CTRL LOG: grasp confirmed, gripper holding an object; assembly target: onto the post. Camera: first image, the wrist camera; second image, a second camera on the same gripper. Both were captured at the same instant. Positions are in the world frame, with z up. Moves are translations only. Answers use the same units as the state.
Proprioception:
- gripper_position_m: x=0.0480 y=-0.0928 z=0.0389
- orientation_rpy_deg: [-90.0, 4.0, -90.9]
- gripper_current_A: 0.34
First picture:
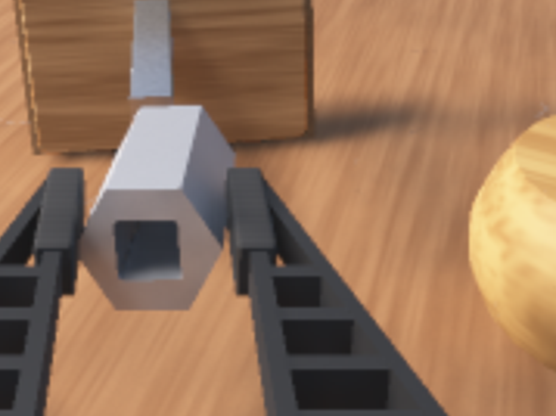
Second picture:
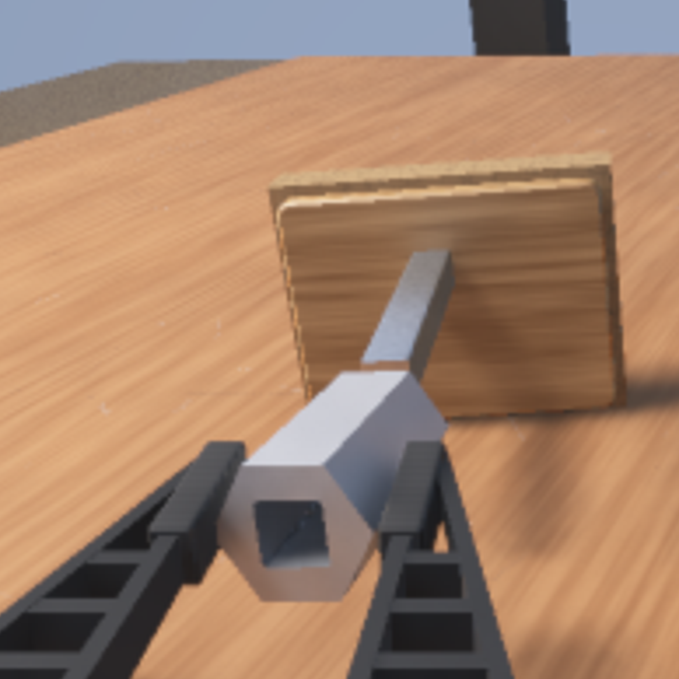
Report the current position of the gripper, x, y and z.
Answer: x=0.0480 y=-0.0928 z=0.0389
